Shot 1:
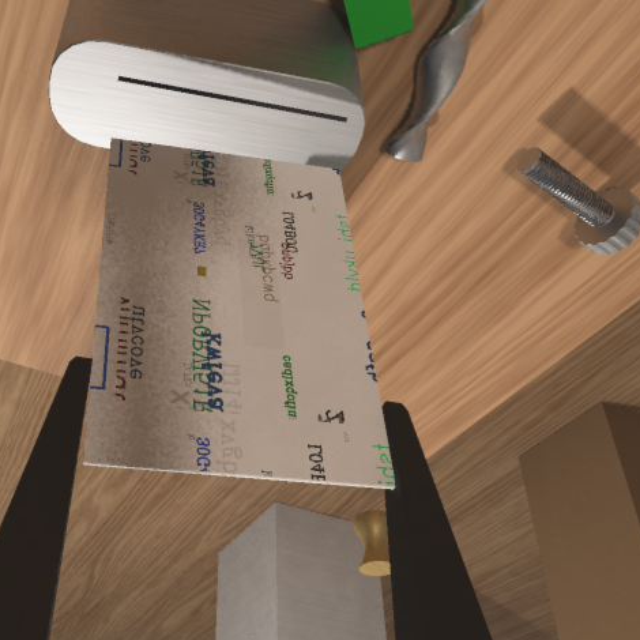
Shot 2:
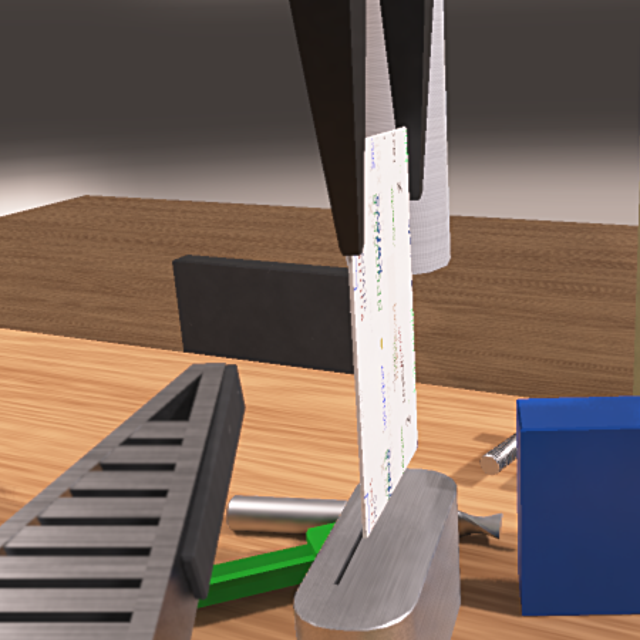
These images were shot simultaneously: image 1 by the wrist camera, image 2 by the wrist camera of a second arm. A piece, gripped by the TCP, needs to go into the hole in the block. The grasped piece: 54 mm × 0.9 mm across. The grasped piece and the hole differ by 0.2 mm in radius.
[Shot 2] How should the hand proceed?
Tilt the piece's tail end 3 degrees toward the viewer, pivoting on its leading end. Move the piece 7.3 mm to the left and 2.0 mm away from the viewer. Then slide it straight in.
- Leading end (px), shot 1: (227, 154)
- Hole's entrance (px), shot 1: (234, 99)
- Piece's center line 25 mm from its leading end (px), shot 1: (230, 228)
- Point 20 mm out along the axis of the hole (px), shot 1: (232, 153)
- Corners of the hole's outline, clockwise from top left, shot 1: (123, 76), (343, 116), (341, 121), (122, 81)
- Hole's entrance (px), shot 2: (366, 524)
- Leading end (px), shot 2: (393, 488)
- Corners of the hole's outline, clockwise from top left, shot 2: (388, 477), (392, 477), (339, 582), (334, 581)
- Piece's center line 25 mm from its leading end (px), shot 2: (389, 392)
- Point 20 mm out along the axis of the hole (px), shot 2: (361, 452)
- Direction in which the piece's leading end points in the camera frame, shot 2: [0.03, 0.96, 0.27]
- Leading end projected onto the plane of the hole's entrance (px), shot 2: (395, 526)
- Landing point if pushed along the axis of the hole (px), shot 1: (228, 127)
